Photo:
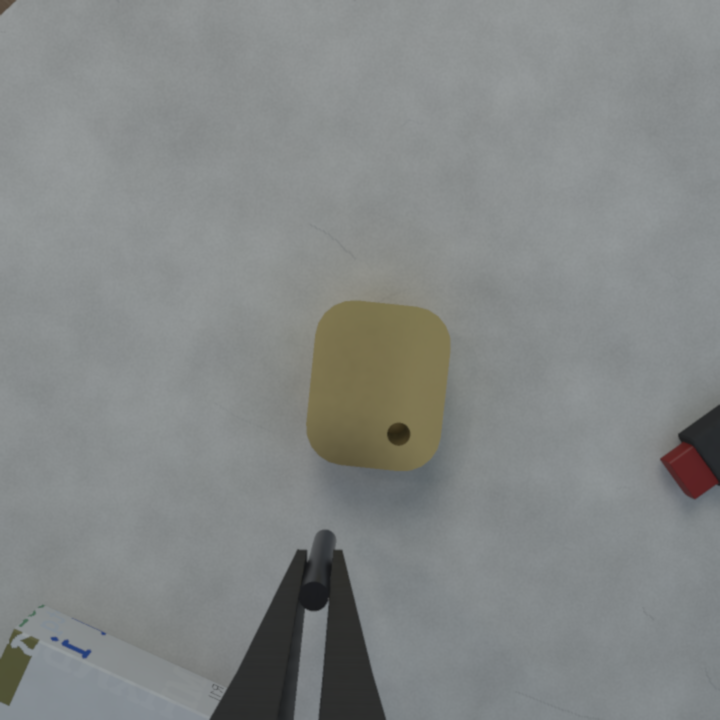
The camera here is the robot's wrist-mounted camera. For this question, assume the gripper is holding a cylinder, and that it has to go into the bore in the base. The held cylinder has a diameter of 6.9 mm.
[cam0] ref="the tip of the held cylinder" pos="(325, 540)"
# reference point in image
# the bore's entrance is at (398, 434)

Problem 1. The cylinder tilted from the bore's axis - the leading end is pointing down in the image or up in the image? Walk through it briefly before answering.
Leading end at (325, 540)
30 mm back along its center line: (319, 571)
If it were straight, that would be at (318, 579)
The difference has a component of 8.3 px up in the image
At about 3.81 px/mm, that's 8.3 / 3.81 = 2.2 mm
Its tail end leans asin(2.2 / 30) = 4° that way, so its leading end points down in the image
=> Down
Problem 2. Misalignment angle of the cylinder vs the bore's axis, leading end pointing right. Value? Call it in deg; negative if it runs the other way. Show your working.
Leading end at (325, 540)
30 mm back along its center line: (319, 571)
If it were straight, that would be at (318, 579)
The difference has a component of 0.1 px right
At about 3.89 px/mm, that's 0.1 / 3.89 = 0.0 mm
Its tail end leans asin(0.0 / 30) = 0° that way
=> 0
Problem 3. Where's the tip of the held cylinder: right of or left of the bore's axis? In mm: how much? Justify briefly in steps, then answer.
Leading end at (325, 540), bore at (398, 434)
Gap along the axis ≈ 1.7 mm
Pushed straight in, it lands at (325, 538)
Its miss has a component of 73.3 px left
Scale that way ≈ 3.29 px/mm
Offset = 73.3 / 3.29 = 22.3 mm
=> 22.3 mm left
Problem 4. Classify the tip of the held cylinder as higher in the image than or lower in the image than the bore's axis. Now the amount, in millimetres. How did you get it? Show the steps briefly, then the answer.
Leading end at (325, 540), bore at (398, 434)
Gap along the axis ≈ 1.7 mm
Pushed straight in, it lands at (325, 538)
Its miss has a component of 104.6 px down in the image
Scale that way ≈ 3.24 px/mm
Offset = 104.6 / 3.24 = 32.3 mm
=> 32.3 mm lower
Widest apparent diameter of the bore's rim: 23 px
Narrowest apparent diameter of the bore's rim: 23 px
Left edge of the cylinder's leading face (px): (313, 540)
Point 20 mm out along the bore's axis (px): (403, 446)
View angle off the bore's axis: 10 degrees
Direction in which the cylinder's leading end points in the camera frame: [0.00, 0.02, 1.00]
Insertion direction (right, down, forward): [0.00, -0.06, 1.00]
